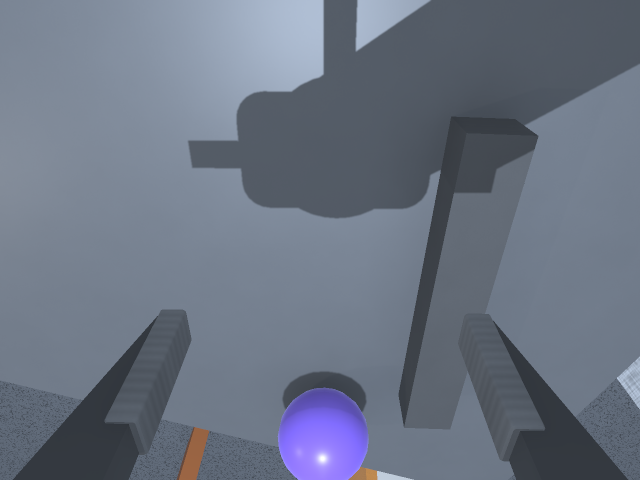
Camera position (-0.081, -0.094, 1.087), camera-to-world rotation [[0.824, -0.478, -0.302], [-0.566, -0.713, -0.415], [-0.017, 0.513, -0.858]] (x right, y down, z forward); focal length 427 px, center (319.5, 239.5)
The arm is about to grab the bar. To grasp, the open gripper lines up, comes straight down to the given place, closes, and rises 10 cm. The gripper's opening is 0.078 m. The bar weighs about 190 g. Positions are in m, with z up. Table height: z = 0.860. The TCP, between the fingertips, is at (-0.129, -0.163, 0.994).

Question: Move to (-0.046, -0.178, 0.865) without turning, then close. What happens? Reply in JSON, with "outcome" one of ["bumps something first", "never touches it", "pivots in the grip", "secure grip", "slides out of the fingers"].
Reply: {"outcome": "never touches it"}

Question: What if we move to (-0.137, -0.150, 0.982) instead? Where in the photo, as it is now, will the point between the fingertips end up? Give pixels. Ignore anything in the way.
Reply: (279, 281)

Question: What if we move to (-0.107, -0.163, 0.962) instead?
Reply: (379, 234)

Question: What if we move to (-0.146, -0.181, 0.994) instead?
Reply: (311, 384)

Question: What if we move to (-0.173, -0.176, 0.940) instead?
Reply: (259, 302)

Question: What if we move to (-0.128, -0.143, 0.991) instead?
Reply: (288, 270)

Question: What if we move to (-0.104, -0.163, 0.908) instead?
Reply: (374, 169)

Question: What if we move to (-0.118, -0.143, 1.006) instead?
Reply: (314, 287)
